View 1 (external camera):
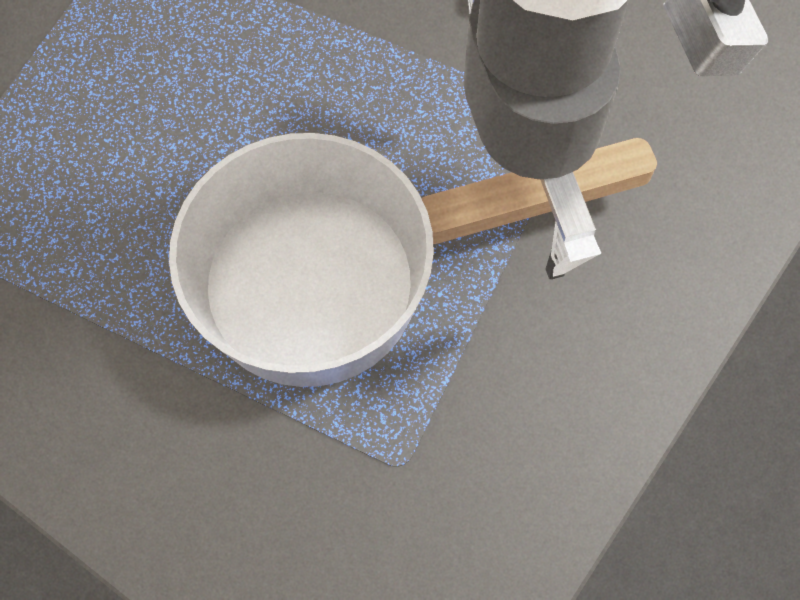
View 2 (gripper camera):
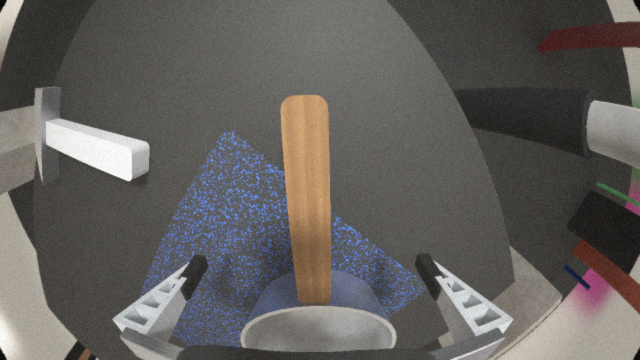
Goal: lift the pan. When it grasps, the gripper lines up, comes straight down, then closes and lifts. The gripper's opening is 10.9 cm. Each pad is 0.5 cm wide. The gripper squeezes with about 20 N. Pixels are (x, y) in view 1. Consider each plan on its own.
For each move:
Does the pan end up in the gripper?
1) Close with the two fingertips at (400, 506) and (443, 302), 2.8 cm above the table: No
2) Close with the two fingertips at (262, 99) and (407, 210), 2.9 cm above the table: No
